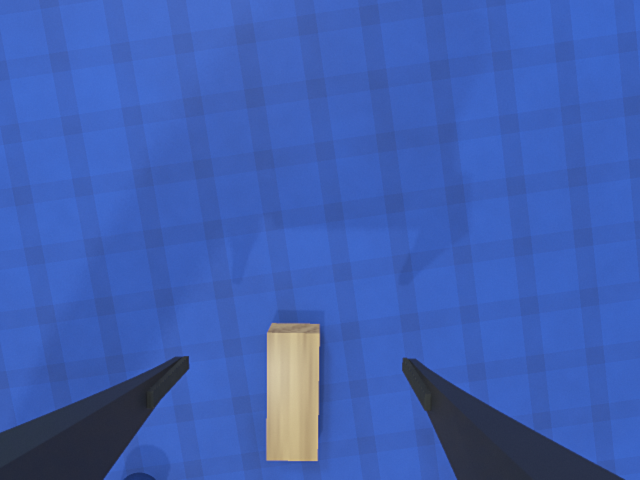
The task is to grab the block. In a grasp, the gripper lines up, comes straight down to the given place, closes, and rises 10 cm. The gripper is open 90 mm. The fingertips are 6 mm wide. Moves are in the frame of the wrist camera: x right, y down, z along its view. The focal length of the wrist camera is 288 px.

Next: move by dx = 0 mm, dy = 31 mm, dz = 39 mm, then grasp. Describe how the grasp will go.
It's held firmly, and lifts cleanly.
